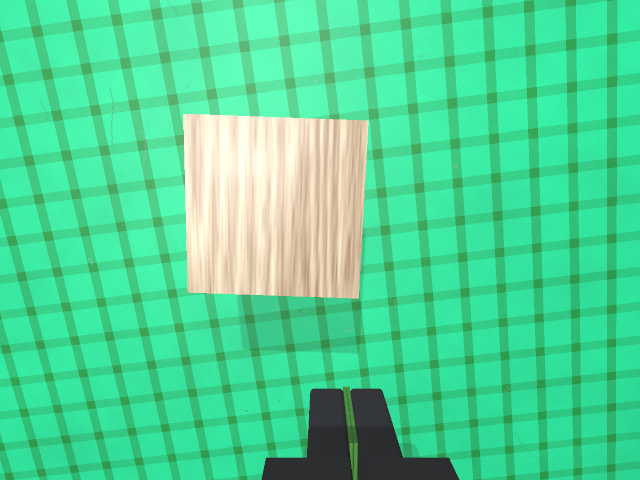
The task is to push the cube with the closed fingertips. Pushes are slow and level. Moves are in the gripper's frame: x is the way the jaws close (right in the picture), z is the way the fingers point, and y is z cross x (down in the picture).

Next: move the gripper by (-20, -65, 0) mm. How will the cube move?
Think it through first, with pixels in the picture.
The push goes from (346, 409) to (293, 248).
In the picture, it goes mostly up.
The center of mass is at (284, 205). Projected to the push's height, it's at (278, 208).
The push's line passes through the center of mass.
Pushing up, through the center of mass, slides it with almost no turn.
Answer: It slides along with almost no turn.
